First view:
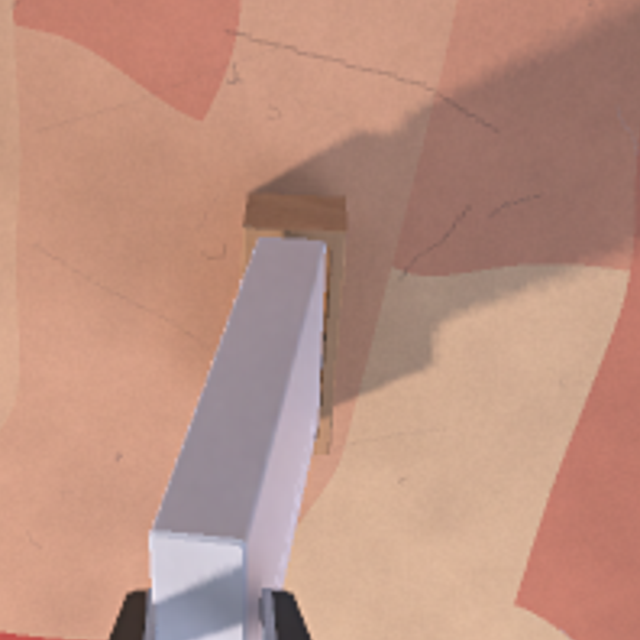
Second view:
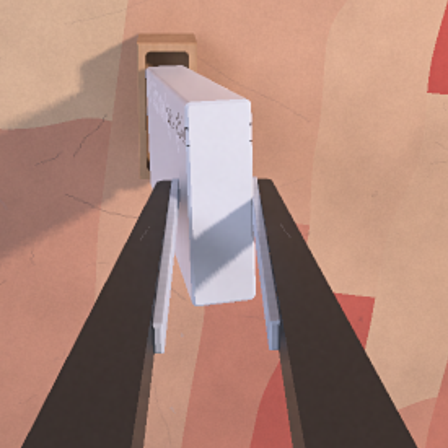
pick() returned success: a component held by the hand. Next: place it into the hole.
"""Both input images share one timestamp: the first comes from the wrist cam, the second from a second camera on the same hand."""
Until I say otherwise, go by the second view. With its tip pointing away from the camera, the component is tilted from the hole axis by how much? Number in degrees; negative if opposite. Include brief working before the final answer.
Tip at (167, 126)
50 mm back along its center line: (193, 164)
If it were straight, that would be at (169, 191)
The difference has a component of 25.4 px toward the camera
At about 4.23 px/mm, that's 25.4 / 4.23 = 6.0 mm
Its back end leans asin(6.0 / 50) = 7° that way, so its tip points away from the camera
Answer: 7
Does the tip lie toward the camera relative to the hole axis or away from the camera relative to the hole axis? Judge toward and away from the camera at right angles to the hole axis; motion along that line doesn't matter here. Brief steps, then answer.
The second view: tip at (167, 126), hole at (167, 112)
The first view: tip at (289, 335), hole at (288, 347)
Let g be the gap along the axis, d the offset away from the second view's camera, and s the offset to the right in the second view
s ≈ -0.1 mm
In the second view it looks 4.1 mm out along the axis: 0.27 g + 0.96 d = 4.1
In the first view it looks -2.1 mm out along the axis: 0.38 g - 0.92 d + 0.01 s = -2.1
Solving: g = 2.9 mm, d = 3.5 mm
Answer: away
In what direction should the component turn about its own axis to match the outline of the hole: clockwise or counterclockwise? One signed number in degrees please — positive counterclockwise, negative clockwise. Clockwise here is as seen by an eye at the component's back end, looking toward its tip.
-1
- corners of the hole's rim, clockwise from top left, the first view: (255, 241), (332, 244), (317, 444), (247, 440)
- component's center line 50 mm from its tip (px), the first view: (241, 504)
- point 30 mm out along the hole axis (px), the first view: (284, 421)
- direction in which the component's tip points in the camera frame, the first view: [0.19, -0.60, 0.78]
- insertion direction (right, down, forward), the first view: [0.08, -0.51, 0.86]
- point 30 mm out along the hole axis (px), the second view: (168, 144)
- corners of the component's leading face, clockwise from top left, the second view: (147, 68), (182, 67), (187, 182), (152, 185)
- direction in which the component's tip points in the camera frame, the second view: [-0.22, -0.10, 0.97]
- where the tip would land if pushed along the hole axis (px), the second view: (167, 123)
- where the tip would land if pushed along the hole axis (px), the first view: (289, 328)
